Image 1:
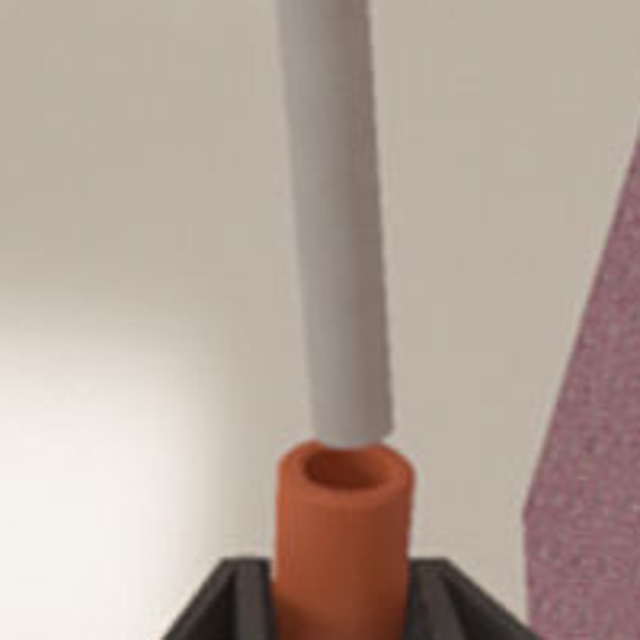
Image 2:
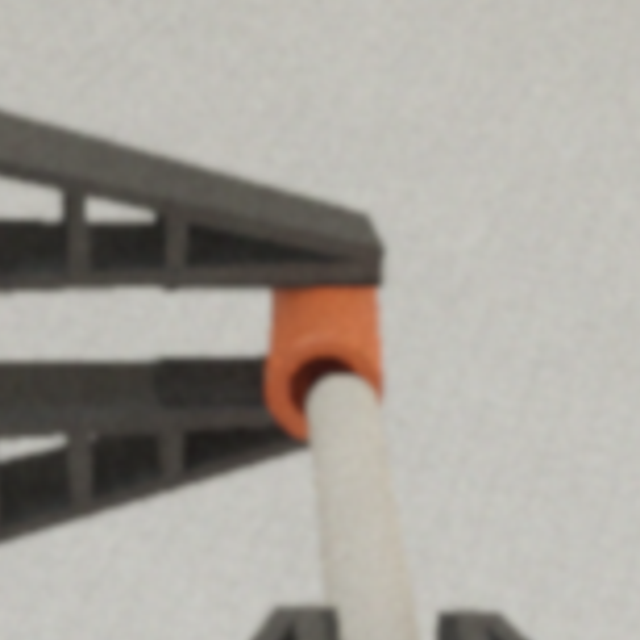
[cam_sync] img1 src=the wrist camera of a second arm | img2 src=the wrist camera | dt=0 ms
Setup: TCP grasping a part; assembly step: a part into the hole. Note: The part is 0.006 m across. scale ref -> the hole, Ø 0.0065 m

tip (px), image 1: [353, 428]
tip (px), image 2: [342, 409]
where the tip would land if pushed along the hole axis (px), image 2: [342, 397]
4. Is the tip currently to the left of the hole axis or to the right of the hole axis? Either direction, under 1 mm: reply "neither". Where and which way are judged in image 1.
neither
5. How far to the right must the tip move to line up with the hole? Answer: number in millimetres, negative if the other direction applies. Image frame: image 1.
0
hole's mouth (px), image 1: [346, 466]
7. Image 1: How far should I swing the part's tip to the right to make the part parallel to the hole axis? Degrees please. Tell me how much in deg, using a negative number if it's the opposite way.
-7
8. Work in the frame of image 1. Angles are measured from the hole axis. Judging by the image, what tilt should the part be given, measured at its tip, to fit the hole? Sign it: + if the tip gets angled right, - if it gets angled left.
-7°
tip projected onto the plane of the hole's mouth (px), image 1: [351, 456]
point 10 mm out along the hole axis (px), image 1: [354, 343]
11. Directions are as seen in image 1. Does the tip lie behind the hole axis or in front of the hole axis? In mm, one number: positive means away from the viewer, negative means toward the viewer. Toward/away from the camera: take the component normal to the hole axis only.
2
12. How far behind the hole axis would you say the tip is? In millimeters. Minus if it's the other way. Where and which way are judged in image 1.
2
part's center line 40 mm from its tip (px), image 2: [368, 601]
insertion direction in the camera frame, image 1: [-0.05, 0.85, 0.52]
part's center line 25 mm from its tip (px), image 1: [328, 91]
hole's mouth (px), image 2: [325, 391]
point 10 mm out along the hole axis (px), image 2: [325, 443]
